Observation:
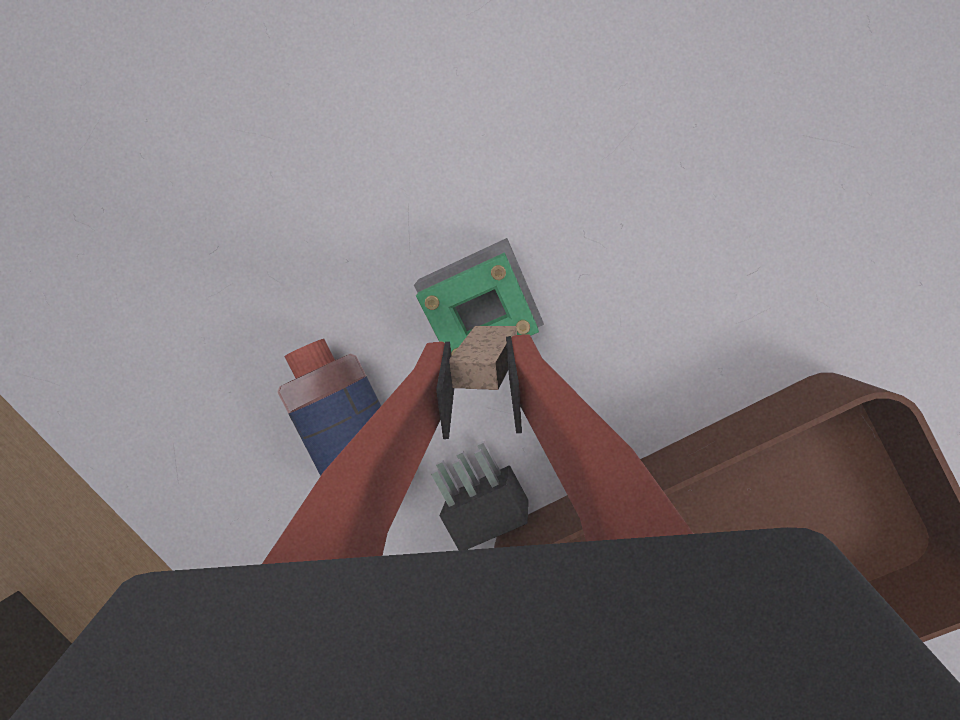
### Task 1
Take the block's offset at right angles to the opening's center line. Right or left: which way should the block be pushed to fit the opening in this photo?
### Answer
It should be pushed to the left.

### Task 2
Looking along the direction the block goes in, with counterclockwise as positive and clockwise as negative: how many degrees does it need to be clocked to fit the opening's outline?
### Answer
20°

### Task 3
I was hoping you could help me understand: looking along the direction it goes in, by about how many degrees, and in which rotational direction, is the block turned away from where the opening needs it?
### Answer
20° clockwise

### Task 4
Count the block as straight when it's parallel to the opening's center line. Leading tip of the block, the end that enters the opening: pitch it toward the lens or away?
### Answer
Away

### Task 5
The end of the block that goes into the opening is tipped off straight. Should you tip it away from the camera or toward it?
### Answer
away

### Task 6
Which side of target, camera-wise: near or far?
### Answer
Far.

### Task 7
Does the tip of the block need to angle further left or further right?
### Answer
Further left
